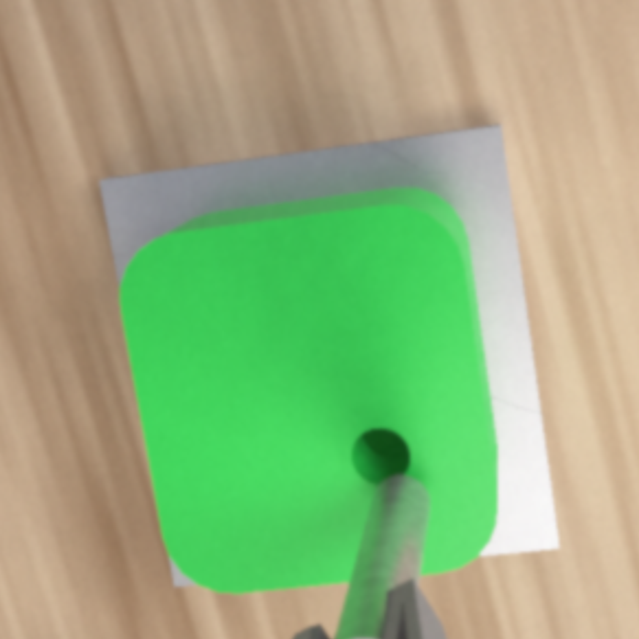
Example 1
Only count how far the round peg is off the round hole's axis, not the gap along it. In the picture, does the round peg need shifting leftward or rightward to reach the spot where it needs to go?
It needs shifting leftward.
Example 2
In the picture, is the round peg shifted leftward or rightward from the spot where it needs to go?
It's shifted rightward.
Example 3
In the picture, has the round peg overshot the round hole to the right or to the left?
It has overshot to the right.
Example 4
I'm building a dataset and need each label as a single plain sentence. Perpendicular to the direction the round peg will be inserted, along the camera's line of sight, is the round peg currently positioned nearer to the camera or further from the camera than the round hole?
It is positioned further from the camera.
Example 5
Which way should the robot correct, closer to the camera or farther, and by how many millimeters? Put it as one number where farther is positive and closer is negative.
-4.8 mm
